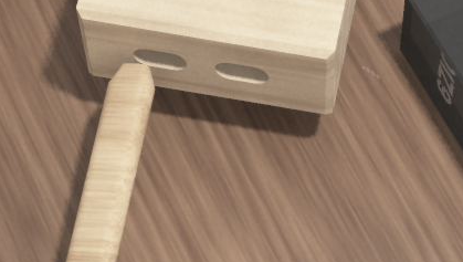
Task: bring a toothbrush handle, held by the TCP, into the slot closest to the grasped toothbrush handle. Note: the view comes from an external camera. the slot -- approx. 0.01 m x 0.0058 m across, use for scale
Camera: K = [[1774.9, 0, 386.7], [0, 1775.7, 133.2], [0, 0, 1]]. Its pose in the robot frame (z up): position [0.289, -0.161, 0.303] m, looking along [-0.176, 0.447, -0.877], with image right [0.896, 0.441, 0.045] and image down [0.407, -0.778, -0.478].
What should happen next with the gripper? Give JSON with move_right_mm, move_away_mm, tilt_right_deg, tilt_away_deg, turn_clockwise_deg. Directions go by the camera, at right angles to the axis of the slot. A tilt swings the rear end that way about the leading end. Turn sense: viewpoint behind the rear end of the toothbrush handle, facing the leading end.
{"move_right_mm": 3.8, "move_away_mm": -2.4, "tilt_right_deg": -2, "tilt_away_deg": -6, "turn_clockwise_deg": 16}
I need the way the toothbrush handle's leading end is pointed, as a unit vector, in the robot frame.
[-0.30, 0.95, 0.11]
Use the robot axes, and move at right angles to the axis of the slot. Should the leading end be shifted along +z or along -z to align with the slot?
+z
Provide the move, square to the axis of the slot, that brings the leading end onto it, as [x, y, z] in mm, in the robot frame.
[4.0, 1.2, 1.6]
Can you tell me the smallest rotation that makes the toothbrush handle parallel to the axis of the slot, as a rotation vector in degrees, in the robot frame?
[-6, -2, -1]
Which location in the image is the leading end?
(136, 67)
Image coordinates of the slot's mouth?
(160, 59)
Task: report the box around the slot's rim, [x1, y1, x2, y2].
[133, 49, 186, 70]
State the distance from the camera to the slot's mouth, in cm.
32.6 cm
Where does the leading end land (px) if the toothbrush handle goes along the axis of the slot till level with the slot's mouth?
(138, 60)
